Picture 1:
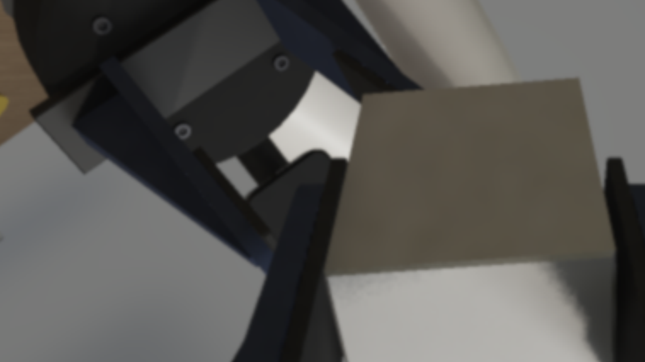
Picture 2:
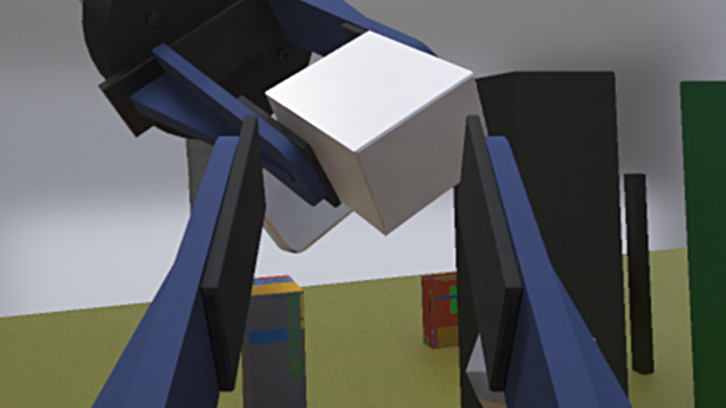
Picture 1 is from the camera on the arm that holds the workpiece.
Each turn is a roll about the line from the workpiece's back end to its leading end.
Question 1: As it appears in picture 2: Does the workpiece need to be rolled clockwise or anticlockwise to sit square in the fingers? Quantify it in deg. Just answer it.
anticlockwise, 5°
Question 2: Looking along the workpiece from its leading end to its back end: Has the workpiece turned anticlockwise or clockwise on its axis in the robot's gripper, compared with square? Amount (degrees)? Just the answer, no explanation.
clockwise, 5°
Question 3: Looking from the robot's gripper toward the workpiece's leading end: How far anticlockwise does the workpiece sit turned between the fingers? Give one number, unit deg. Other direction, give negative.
+5
